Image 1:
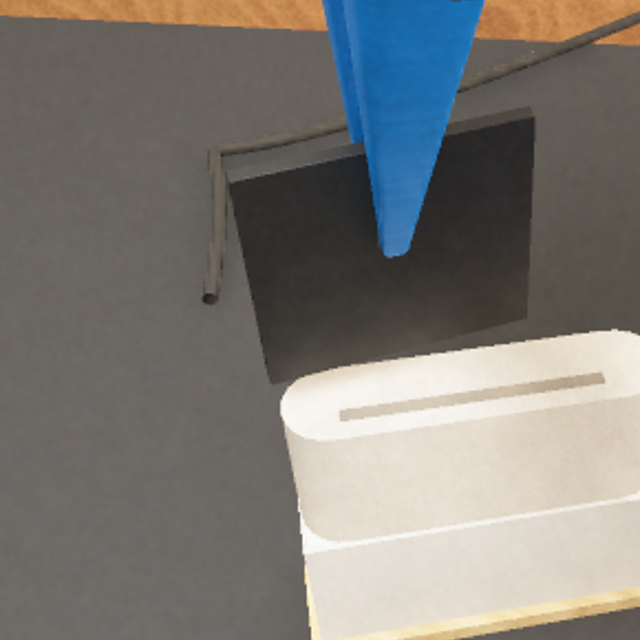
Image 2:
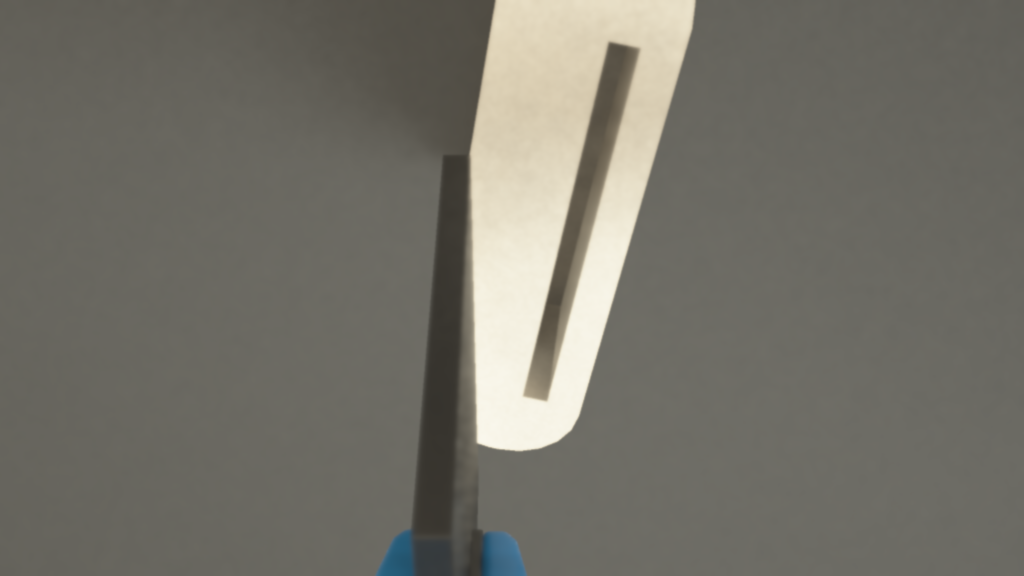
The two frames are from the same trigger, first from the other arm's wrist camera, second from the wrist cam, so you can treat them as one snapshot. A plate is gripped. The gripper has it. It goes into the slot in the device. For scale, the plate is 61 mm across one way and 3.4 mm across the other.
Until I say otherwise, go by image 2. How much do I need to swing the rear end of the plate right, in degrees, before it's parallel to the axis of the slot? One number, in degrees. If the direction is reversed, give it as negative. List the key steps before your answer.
Leading end at (463, 337)
30 mm back along its center line: (455, 503)
If it were straight, that would be at (424, 499)
The difference has a component of 31.2 px right
At about 8.3 px/mm, that's 31.2 / 8.3 = 3.8 mm
Its rear end leans asin(3.8 / 30) = 7° that way, so its leading end points left
Answer: -7
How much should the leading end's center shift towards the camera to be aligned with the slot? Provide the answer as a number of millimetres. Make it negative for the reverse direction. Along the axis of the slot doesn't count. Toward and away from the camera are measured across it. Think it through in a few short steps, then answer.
Image 2: leading end at (463, 337), slot at (574, 243)
Image 1: leading end at (400, 346), slot at (474, 396)
Let g be the gap along the axis, d the offset away from image 2's camera, and s the offset to the right in image 2
s ≈ -12.8 mm
In image 2 it looks 15.1 mm out along the axis: 0.59 g + 0.8 d + 0.06 s = 15.1
In image 1 it looks 12.3 mm out along the axis: 0.72 g - 0.12 d - 0.68 s = 12.3
Solving: g = 7.4 mm, d = 14.4 mm
Answer: 14.4
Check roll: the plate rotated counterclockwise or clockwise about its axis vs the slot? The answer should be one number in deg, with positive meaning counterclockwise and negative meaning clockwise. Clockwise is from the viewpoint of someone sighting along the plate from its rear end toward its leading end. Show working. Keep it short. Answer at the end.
Across its leading end, its midline runs from (450, 337) to (475, 337)
Matched to the slot, that would run from (450, 335) to (475, 338)
So it's rolled about 9° counterclockwise
Answer: 9
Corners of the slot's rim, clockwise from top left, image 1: (338, 410), (602, 371), (606, 383), (339, 422)
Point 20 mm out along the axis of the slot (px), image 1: (471, 329)
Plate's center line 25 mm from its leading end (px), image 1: (394, 268)
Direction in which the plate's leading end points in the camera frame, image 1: [-0.04, 0.63, 0.78]
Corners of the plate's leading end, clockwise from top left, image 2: (443, 154), (470, 154), (478, 480), (456, 480)
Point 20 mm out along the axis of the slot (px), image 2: (561, 338)
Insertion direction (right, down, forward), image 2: [0.12, -0.61, 0.78]
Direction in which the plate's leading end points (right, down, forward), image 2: [0.00, -0.63, 0.78]
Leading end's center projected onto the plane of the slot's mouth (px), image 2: (470, 305)
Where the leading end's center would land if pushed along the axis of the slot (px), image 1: (402, 369)
